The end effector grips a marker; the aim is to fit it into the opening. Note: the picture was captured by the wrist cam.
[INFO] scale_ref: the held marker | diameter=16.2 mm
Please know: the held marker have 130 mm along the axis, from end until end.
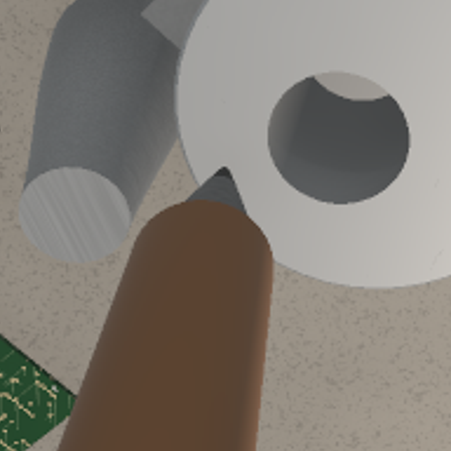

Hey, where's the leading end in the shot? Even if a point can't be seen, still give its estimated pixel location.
(224, 172)
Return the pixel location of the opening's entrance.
(338, 139)
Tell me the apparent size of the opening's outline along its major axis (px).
143 px
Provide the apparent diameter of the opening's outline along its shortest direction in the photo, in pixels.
131 px
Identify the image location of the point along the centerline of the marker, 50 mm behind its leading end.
(188, 328)
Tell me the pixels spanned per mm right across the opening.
7.4
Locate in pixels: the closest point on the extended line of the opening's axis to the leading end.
(338, 139)
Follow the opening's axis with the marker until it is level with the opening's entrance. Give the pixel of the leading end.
(224, 171)
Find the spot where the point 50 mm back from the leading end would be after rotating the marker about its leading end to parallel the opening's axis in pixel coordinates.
(142, 368)
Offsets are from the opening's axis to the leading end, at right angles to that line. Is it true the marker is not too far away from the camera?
No
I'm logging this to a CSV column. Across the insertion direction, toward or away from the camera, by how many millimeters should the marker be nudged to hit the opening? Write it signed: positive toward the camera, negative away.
9.9
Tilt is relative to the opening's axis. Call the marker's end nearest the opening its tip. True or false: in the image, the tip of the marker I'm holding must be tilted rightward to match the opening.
True
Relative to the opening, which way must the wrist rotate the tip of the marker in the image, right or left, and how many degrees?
Right, 4 degrees
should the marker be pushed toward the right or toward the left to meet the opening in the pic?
toward the right
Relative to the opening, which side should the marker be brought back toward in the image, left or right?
Right
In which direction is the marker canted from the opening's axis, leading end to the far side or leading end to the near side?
Far side
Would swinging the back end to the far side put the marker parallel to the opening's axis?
Yes
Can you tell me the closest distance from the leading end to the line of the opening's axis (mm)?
16.5 mm
